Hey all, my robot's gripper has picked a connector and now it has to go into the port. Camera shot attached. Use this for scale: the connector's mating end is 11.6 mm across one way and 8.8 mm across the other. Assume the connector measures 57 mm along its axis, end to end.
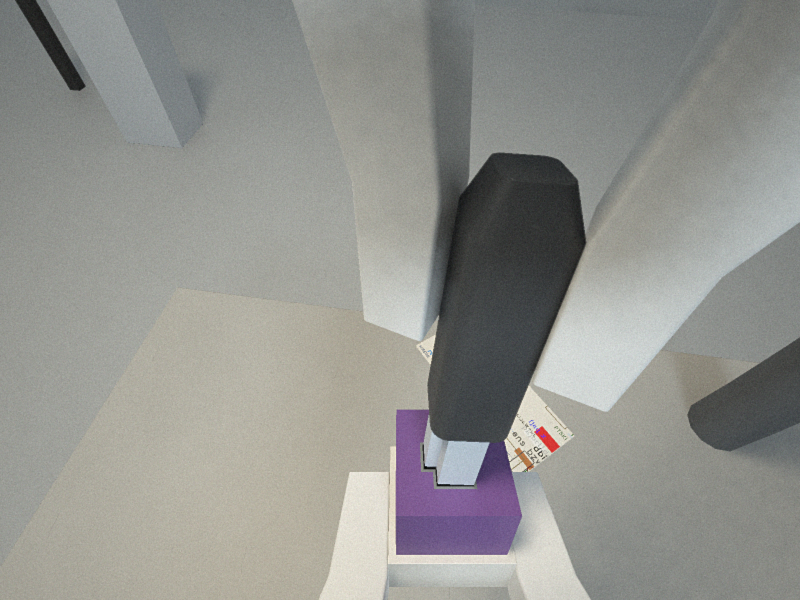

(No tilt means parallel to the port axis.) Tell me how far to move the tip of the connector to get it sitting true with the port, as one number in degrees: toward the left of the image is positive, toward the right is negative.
-4°

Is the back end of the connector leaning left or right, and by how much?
Right, 4°
